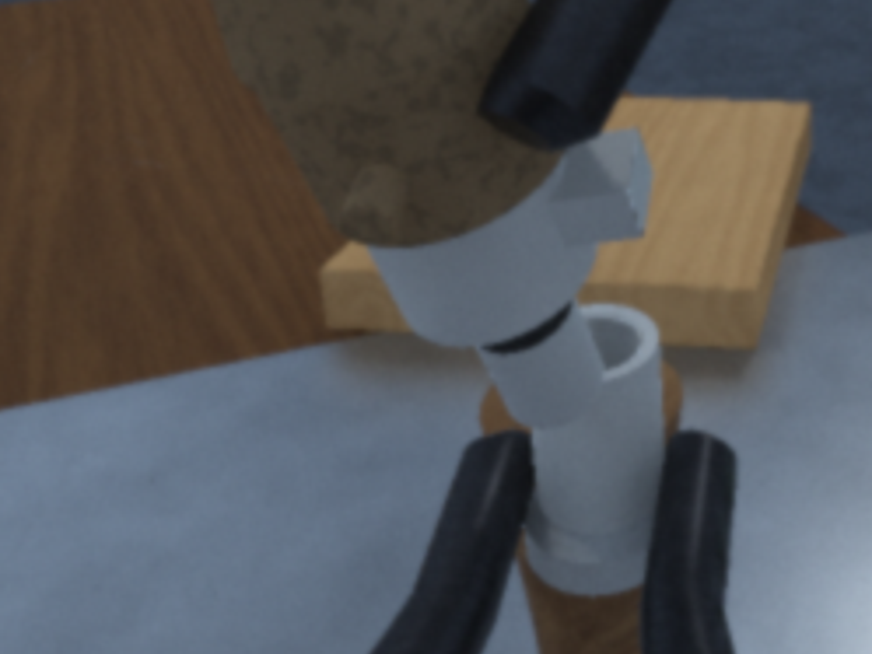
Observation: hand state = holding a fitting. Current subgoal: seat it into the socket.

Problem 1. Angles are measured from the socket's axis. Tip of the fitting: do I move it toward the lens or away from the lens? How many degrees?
Toward the lens, 14°
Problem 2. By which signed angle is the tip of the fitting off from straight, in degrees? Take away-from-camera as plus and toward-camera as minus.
+14°
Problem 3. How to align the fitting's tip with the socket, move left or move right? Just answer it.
right
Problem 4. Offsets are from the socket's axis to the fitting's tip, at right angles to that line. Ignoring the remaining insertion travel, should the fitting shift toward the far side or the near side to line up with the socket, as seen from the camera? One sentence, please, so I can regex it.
It should shift toward the far side.
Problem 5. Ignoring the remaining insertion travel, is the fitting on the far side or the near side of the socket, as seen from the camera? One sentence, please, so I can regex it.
It is on the near side.
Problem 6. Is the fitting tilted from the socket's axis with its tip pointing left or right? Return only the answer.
right
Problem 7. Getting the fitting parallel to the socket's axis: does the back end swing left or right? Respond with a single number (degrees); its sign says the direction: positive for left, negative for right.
-13
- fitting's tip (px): [556, 387]
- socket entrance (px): [592, 341]
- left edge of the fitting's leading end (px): [510, 401]
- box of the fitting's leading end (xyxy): [510, 348, 603, 429]
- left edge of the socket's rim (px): [543, 348]
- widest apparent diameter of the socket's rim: 97 px
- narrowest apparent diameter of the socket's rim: 55 px
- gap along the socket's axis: 2 mm
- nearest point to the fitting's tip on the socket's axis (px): [590, 321]
